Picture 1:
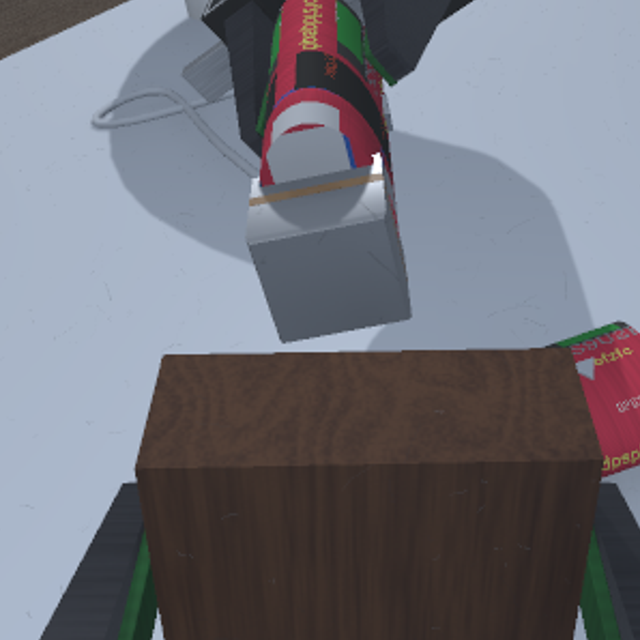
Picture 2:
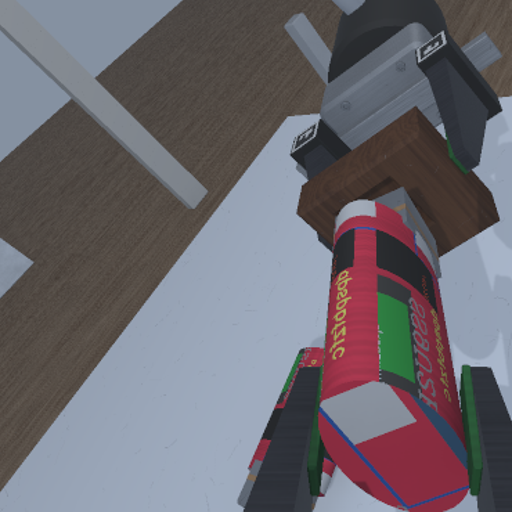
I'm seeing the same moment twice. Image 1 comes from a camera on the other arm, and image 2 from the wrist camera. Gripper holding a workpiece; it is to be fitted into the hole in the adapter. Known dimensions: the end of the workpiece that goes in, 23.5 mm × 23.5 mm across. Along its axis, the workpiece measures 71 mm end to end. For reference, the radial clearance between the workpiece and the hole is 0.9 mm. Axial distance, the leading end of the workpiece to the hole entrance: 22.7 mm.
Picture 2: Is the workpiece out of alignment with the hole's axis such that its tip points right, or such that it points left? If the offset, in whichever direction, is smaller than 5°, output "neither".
neither
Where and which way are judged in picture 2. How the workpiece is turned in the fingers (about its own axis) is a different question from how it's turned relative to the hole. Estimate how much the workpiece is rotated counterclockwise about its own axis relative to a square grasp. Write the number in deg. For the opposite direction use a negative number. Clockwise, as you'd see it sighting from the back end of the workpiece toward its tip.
26.7
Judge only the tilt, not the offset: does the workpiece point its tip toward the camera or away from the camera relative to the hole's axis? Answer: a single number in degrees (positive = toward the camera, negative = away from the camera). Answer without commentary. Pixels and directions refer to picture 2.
-1.0
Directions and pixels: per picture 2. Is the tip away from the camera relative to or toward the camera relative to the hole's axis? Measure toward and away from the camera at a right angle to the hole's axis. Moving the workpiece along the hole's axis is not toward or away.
toward
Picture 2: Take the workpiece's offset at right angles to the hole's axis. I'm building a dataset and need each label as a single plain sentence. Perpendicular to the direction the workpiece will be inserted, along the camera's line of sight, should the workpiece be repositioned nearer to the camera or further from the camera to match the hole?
It should be repositioned further from the camera.
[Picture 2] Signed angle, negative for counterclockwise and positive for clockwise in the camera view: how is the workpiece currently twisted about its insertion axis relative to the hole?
11.6°
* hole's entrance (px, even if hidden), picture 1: (395, 448)
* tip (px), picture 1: (331, 283)
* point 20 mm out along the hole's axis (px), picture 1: (389, 346)
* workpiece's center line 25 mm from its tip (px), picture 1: (330, 192)
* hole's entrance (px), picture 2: (384, 218)
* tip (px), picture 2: (386, 226)
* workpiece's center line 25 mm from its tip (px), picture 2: (389, 284)
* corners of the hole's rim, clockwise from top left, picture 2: (335, 215), (389, 178), (432, 222), (379, 256)
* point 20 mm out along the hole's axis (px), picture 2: (384, 257)
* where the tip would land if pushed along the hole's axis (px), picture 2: (385, 184)
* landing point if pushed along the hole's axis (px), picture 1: (328, 394)
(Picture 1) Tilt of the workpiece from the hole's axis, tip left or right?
right
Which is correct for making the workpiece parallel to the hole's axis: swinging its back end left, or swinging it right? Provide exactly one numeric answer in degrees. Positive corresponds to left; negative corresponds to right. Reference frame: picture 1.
-1.5
